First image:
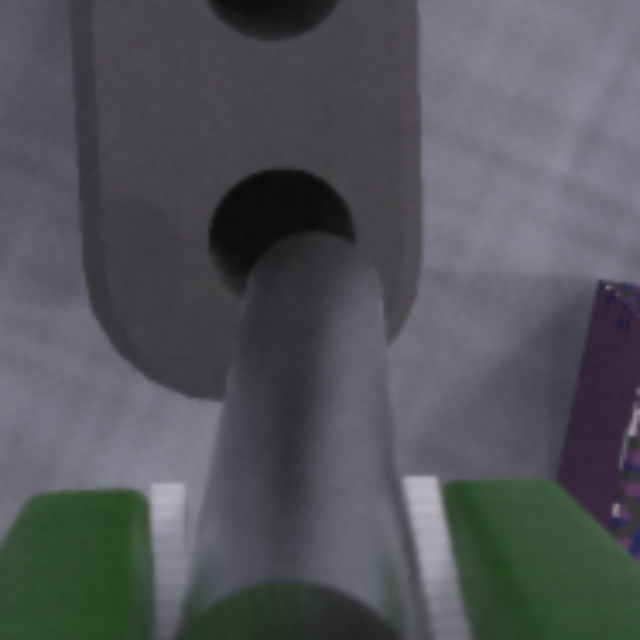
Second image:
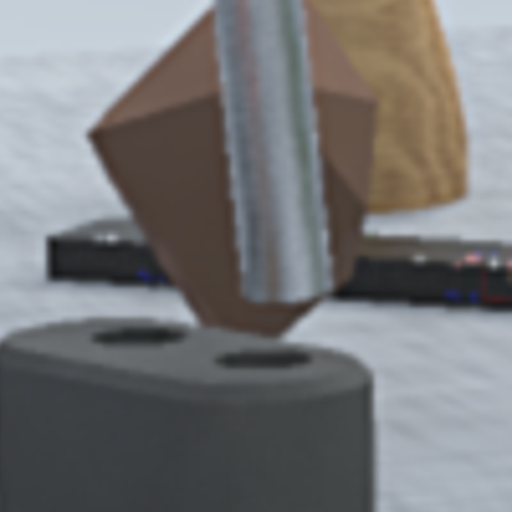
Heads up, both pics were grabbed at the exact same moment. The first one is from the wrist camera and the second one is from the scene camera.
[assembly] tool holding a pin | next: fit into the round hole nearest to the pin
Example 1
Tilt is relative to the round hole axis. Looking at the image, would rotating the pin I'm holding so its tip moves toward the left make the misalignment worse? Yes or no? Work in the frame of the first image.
No

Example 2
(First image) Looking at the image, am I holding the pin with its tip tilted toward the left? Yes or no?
No

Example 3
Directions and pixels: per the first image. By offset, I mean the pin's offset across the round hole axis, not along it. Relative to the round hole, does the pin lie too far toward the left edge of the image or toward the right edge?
It lies too far toward the right edge.

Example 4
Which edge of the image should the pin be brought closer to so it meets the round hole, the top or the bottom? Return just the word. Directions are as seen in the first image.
top

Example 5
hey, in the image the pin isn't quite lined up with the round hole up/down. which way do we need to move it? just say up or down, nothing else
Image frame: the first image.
up

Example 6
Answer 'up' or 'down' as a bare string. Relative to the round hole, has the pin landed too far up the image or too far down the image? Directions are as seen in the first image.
down
